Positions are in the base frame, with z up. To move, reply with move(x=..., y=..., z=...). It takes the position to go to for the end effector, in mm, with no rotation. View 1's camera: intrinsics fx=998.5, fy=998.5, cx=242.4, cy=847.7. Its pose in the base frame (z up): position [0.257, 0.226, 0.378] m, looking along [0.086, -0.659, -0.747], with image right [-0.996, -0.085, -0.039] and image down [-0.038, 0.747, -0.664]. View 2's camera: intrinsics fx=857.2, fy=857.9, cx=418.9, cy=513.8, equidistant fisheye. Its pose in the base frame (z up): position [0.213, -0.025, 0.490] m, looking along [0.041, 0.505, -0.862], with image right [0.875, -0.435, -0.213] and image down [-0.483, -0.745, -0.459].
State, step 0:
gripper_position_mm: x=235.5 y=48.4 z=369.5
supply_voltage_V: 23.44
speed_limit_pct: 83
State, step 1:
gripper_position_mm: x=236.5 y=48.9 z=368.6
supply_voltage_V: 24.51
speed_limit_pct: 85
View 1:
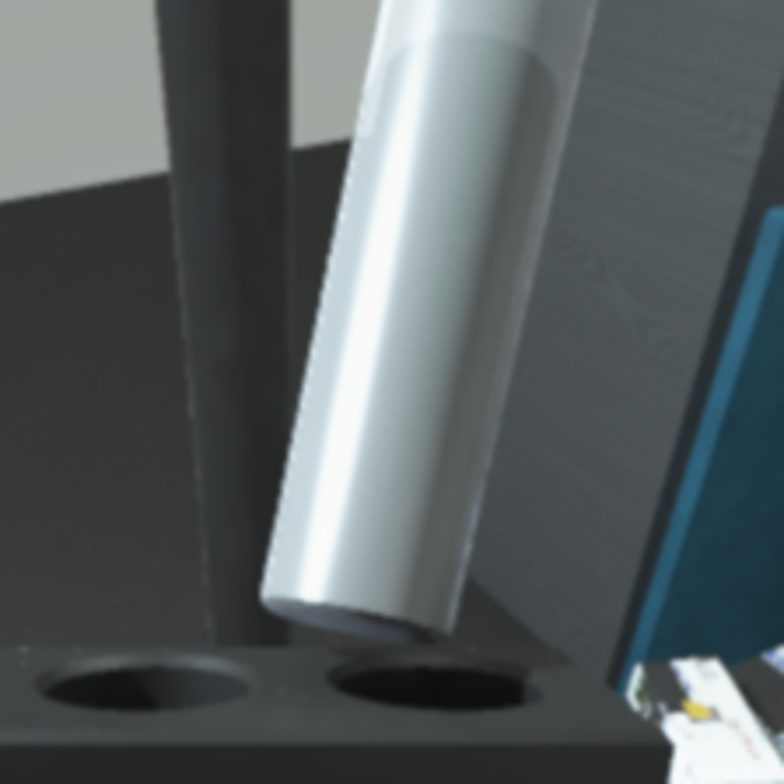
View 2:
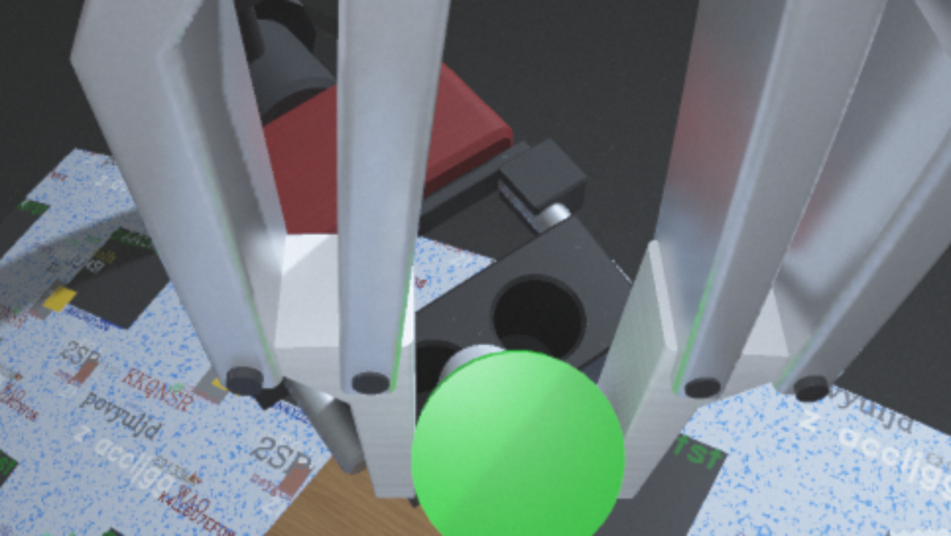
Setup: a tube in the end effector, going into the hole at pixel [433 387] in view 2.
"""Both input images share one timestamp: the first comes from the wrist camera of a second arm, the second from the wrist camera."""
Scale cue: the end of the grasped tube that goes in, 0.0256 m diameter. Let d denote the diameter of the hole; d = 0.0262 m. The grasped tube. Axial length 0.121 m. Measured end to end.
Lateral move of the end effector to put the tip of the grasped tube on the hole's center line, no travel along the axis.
move(x=225.4, y=56.7, z=372.1)
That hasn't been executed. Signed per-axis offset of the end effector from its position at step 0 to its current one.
x=1.0 y=0.5 z=-0.9
